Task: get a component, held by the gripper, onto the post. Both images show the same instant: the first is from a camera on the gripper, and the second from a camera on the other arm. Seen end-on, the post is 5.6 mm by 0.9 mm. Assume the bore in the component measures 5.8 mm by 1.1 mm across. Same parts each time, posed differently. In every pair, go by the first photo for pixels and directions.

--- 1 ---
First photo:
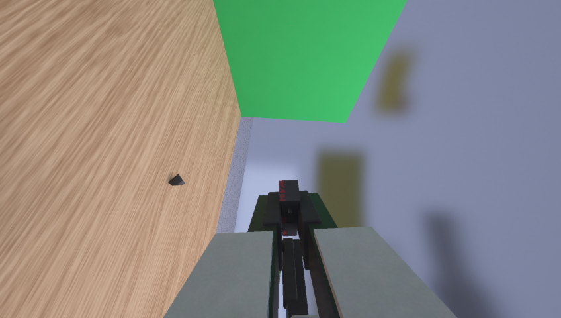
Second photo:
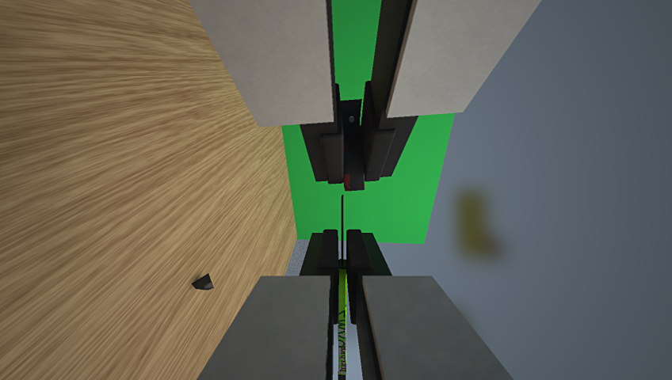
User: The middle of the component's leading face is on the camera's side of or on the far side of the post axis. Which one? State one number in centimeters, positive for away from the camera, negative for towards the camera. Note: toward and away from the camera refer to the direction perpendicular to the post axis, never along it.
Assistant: 0.68

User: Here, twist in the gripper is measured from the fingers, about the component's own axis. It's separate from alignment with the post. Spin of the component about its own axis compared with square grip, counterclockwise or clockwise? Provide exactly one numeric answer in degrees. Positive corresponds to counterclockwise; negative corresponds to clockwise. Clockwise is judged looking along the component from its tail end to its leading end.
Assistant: 0.0

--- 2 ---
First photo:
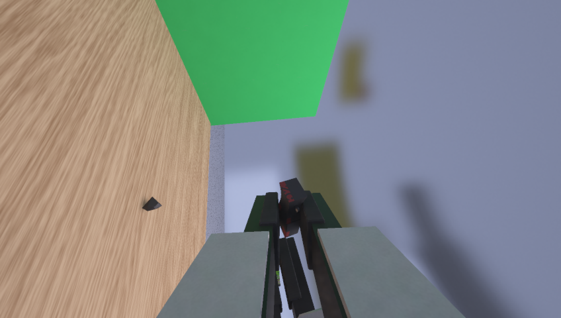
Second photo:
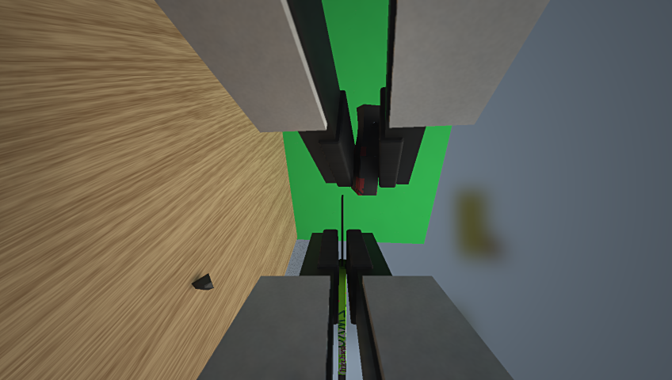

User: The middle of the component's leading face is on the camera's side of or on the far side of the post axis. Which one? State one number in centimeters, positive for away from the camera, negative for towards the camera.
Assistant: 0.75

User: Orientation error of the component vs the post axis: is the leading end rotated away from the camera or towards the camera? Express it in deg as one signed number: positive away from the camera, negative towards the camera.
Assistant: -0.6

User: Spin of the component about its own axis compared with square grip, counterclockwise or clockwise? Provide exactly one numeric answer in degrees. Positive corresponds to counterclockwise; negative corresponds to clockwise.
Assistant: 20.5

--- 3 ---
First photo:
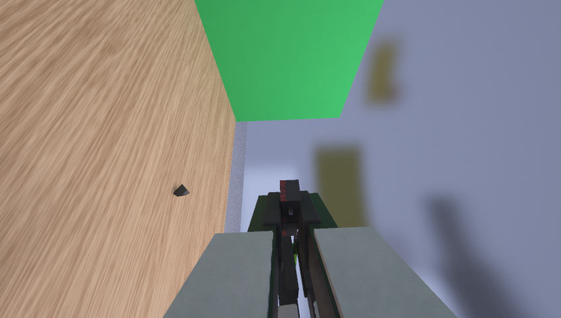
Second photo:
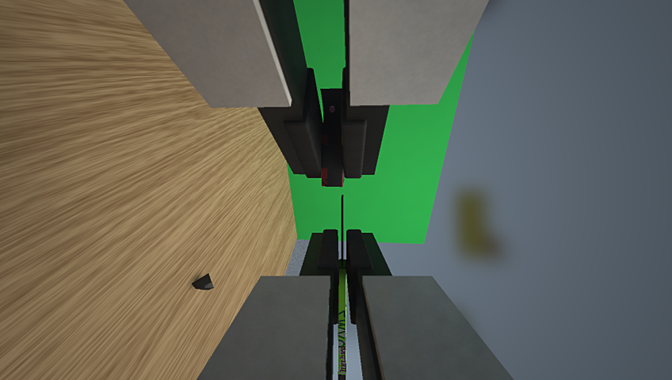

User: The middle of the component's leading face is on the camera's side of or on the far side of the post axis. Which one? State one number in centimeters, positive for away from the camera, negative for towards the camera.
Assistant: -0.03

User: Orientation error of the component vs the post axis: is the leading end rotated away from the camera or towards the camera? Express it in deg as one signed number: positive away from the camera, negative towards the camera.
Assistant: -0.1

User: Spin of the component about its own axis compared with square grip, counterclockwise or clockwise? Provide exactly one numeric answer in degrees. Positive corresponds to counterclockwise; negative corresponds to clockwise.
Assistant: 0.0
